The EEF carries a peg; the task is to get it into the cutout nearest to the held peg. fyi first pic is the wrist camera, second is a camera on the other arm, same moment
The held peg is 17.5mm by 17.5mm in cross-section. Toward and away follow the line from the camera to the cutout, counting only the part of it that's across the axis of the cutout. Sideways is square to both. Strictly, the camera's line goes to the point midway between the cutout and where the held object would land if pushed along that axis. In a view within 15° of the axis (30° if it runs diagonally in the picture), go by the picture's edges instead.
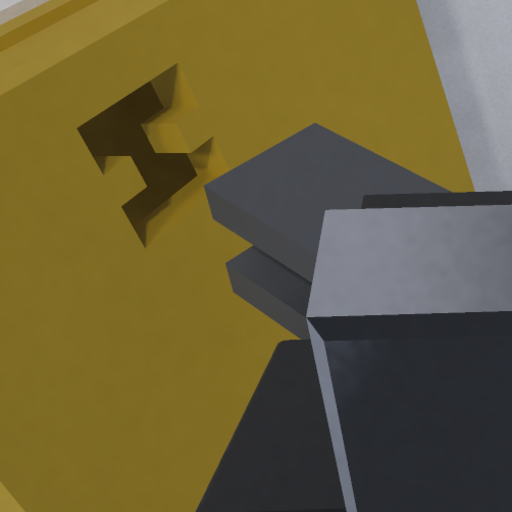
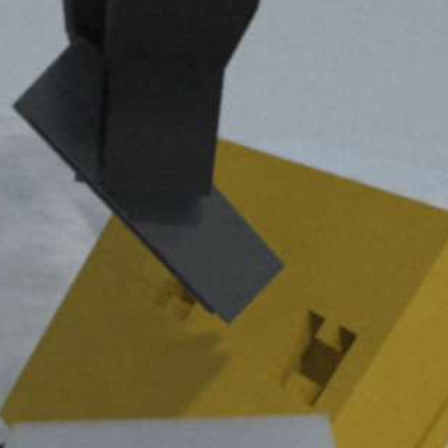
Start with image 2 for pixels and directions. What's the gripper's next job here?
Tilt the peg's tail end 14° toward the bottom of the picture and 16° to the near side, pivoting on its tip. Move the peg 5 mm toward the bottom of the picture and 5 mm to the near side. Then slide it straight in.

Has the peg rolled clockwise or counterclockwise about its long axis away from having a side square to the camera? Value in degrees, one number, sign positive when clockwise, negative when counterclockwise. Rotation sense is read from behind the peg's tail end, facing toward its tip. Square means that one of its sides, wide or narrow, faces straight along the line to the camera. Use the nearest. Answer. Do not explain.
-8
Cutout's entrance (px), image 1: (161, 154)
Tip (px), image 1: (273, 207)
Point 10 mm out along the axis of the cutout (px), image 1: (210, 154)
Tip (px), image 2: (244, 289)
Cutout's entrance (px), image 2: (310, 357)
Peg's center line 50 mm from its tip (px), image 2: (86, 117)
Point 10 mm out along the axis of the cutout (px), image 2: (283, 340)
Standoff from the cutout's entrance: 23 mm
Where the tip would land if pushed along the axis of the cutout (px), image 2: (309, 332)
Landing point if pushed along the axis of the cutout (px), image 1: (153, 202)

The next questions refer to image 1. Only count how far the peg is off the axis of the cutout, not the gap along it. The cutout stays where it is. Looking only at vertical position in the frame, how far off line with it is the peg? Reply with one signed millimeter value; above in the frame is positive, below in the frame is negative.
-7 mm
